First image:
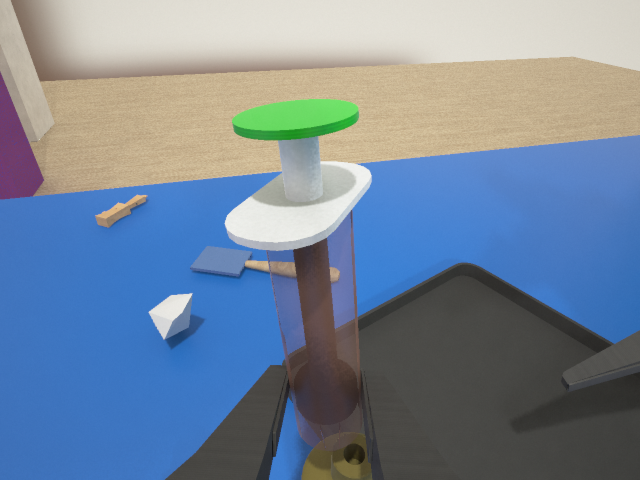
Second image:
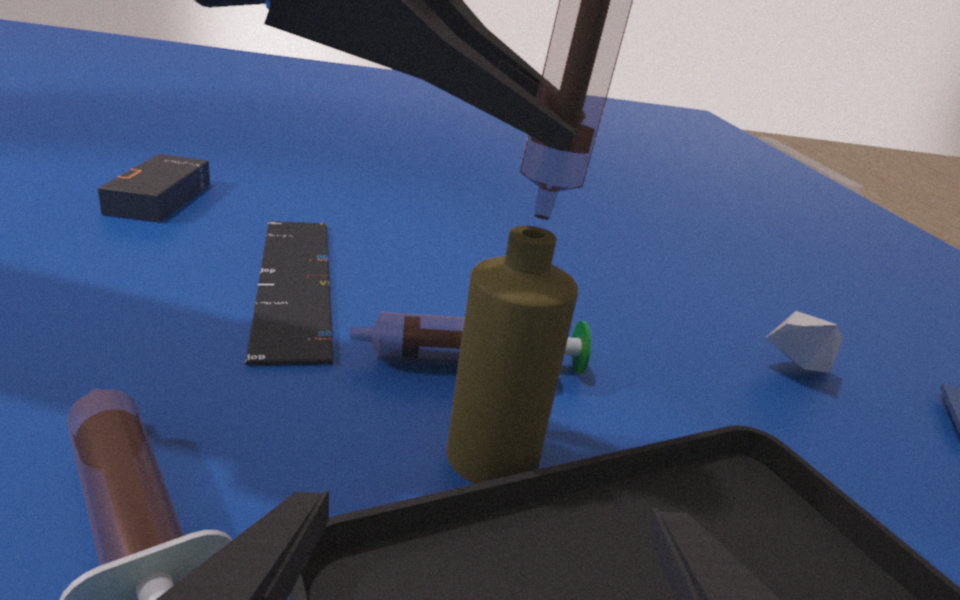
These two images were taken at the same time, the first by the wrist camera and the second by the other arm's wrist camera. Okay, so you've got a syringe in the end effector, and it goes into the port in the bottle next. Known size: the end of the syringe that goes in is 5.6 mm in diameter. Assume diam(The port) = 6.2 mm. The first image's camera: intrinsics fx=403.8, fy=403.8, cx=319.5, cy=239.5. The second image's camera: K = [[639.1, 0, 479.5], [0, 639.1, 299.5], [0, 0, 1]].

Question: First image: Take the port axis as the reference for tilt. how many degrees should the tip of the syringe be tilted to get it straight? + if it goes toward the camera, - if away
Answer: -3°
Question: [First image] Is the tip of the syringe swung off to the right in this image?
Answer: Yes.
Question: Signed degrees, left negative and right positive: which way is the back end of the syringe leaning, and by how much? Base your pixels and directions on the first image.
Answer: -5°
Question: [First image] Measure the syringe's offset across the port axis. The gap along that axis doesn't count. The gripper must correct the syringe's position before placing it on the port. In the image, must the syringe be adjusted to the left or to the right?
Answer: To the right
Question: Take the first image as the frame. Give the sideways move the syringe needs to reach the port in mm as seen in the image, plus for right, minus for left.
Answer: +6.4 mm
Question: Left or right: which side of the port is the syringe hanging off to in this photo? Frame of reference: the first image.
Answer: left
